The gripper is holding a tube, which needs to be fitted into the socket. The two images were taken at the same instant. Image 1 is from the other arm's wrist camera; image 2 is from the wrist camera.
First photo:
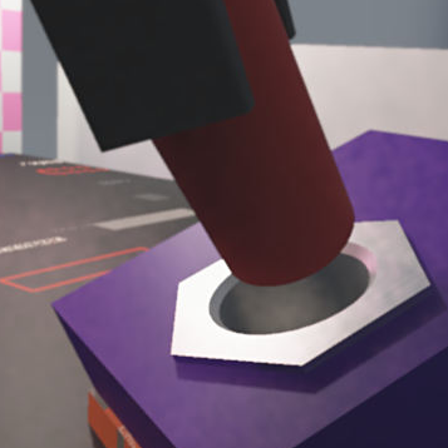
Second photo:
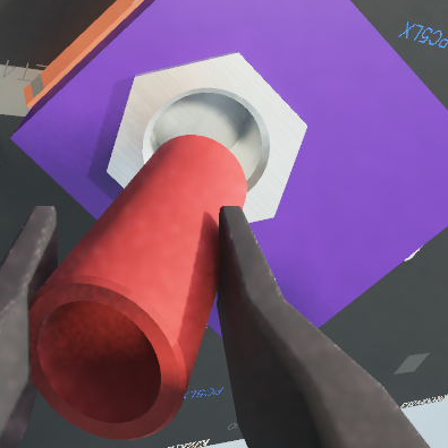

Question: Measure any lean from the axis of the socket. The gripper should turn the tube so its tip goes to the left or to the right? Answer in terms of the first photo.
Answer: So the tip goes to the left.
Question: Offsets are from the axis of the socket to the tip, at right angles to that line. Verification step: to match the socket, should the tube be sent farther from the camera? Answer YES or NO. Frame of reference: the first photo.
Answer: YES
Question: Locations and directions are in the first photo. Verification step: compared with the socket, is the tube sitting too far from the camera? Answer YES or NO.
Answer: NO
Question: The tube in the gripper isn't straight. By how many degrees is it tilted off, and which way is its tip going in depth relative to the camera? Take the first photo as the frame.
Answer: 16°, tip away from the camera
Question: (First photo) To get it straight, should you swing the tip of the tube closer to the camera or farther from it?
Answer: closer
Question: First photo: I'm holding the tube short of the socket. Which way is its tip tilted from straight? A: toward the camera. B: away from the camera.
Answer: B
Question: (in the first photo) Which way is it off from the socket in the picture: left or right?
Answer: Right
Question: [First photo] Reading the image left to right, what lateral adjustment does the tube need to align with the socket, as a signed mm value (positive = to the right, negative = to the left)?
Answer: -2 mm
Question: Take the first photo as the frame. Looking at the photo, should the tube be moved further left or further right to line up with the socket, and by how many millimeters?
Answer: Further left, 2 mm
